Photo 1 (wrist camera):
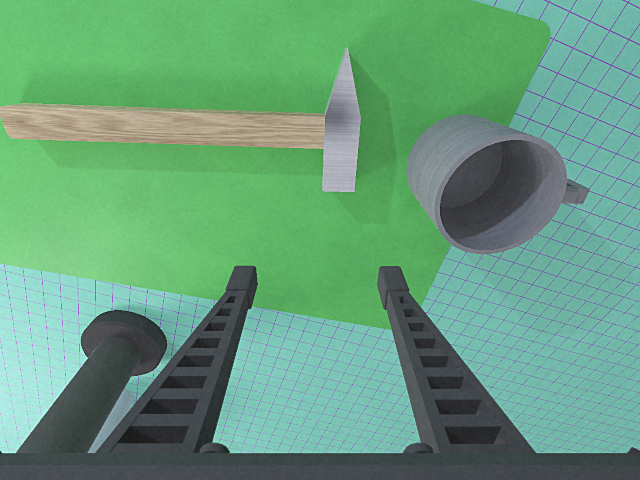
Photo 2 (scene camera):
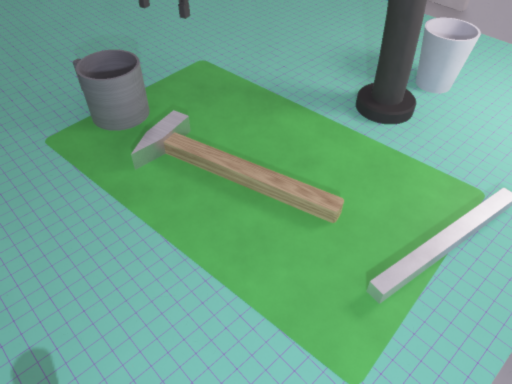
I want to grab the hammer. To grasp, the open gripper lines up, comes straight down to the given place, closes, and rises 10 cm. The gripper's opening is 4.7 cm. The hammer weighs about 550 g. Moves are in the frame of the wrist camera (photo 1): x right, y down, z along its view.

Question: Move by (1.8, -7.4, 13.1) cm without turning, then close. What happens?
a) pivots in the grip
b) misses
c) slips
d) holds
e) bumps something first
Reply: b

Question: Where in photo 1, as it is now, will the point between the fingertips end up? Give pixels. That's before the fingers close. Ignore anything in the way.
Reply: (341, 164)

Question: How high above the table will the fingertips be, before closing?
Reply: 3.3 cm

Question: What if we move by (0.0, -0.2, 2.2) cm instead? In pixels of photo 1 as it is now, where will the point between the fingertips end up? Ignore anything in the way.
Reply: (317, 267)

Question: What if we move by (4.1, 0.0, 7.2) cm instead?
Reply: (385, 262)

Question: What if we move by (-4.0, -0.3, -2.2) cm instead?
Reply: (192, 273)

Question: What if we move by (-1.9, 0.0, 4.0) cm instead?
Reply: (280, 267)
